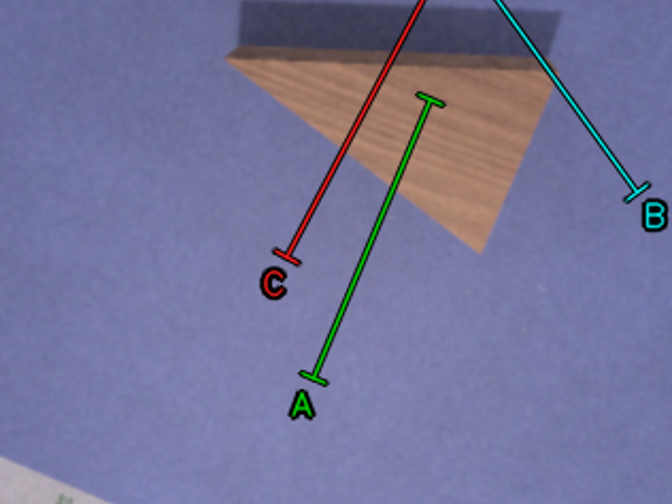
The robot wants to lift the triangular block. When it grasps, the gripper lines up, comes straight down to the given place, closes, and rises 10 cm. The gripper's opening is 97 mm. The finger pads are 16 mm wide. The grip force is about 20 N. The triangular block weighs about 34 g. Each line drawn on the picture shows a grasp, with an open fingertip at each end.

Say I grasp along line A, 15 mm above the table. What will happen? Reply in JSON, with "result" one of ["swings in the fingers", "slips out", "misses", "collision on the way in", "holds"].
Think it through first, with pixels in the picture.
Open fingertips: (313, 378) and (430, 99)
Way in: a finger hits the triangular block at (452, 113).
Answer: {"result": "collision on the way in"}
